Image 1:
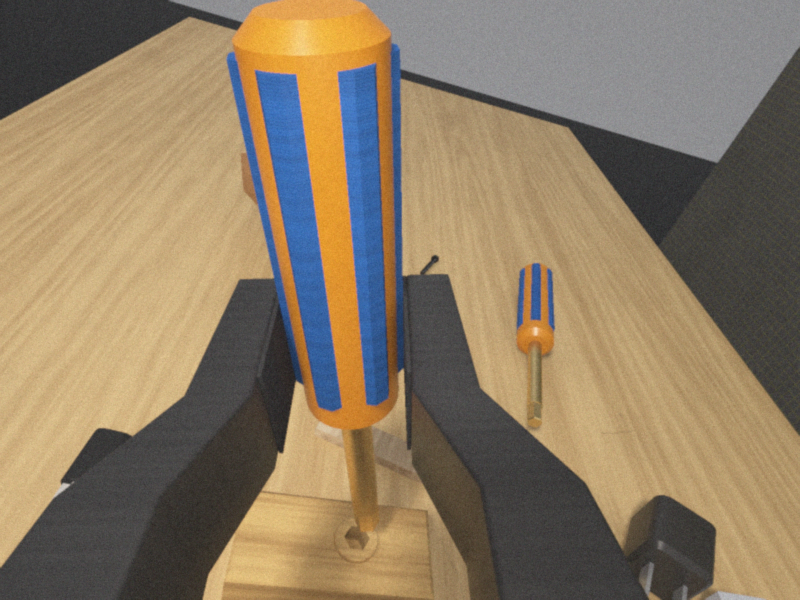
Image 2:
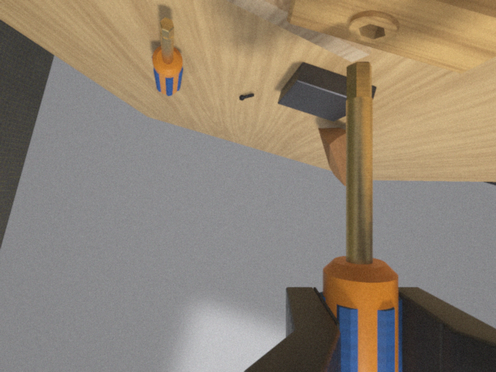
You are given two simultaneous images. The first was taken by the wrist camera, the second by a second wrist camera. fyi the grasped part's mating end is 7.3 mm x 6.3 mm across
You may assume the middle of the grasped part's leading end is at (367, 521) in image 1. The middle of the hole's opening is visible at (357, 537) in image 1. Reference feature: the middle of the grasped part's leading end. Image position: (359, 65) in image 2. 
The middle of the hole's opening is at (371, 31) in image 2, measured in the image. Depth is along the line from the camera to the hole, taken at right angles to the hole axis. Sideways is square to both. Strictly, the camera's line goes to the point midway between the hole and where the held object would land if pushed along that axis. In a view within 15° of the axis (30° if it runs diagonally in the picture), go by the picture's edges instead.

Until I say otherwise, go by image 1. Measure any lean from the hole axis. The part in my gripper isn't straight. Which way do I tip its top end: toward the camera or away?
Away from the camera.

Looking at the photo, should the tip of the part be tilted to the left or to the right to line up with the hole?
To the left.

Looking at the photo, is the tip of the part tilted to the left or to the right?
To the right.

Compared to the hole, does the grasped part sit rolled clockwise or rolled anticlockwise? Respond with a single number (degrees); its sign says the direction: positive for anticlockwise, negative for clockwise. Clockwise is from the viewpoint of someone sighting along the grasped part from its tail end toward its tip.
0
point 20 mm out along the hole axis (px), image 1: (372, 504)
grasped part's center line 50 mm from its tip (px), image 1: (355, 417)
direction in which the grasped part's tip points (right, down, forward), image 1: [0.01, 0.77, 0.64]
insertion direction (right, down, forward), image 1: [-0.27, 0.76, 0.60]
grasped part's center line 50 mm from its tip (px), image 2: (359, 239)
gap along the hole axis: 10.2 mm
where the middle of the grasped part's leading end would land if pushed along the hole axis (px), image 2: (369, 31)
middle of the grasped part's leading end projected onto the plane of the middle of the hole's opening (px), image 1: (359, 538)

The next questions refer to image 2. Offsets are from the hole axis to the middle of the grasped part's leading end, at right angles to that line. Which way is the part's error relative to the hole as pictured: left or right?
Left

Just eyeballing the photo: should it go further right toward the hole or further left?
It should go further right.
